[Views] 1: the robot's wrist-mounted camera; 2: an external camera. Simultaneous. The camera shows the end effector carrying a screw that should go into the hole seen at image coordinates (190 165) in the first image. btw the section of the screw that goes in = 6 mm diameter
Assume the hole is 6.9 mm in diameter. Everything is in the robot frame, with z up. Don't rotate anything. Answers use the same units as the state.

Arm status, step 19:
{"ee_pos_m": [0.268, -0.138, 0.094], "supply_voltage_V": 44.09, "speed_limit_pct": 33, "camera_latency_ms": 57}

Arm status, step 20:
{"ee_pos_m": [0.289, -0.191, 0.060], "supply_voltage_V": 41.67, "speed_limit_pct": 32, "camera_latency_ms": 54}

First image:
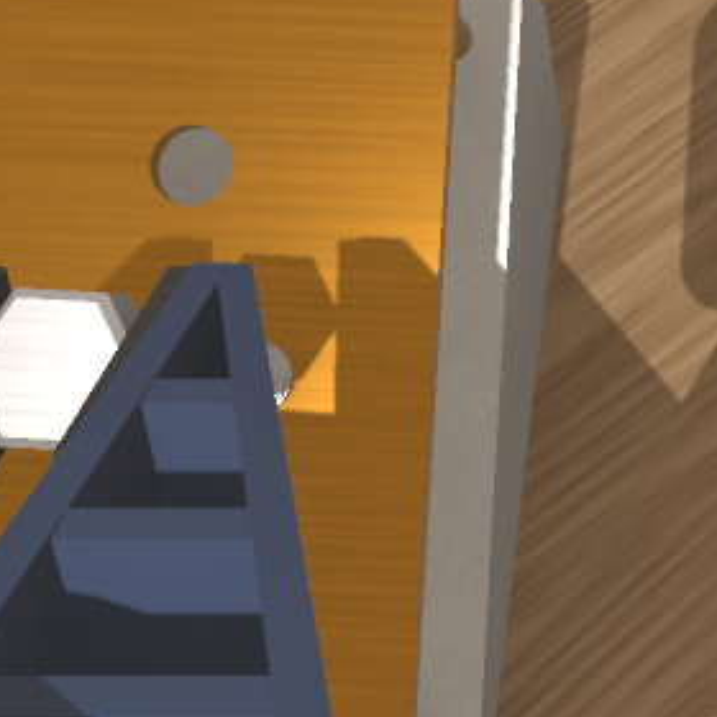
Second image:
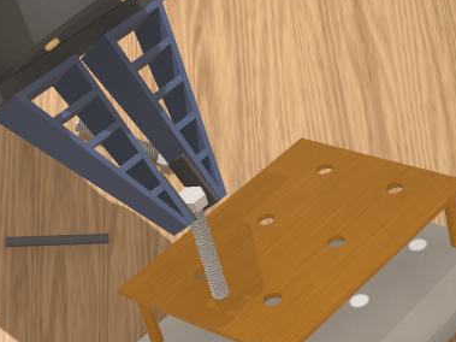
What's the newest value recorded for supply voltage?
41.67 V

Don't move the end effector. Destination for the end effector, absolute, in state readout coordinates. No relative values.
[0.289, -0.191, 0.060]
